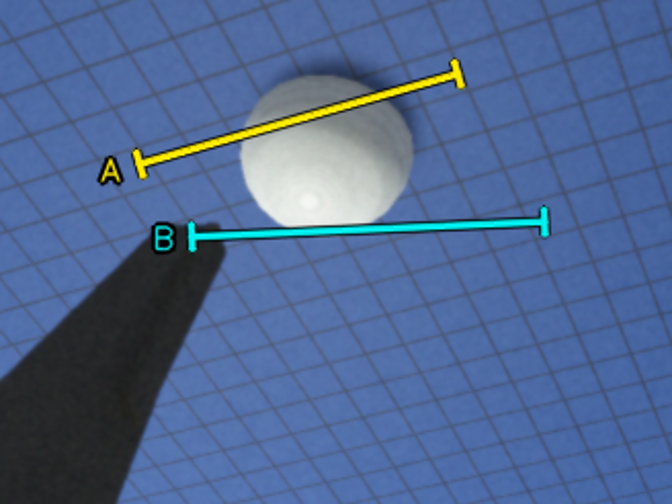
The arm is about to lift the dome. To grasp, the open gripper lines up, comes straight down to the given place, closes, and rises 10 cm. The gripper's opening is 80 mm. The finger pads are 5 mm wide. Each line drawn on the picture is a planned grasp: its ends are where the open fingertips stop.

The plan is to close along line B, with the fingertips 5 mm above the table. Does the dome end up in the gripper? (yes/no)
no
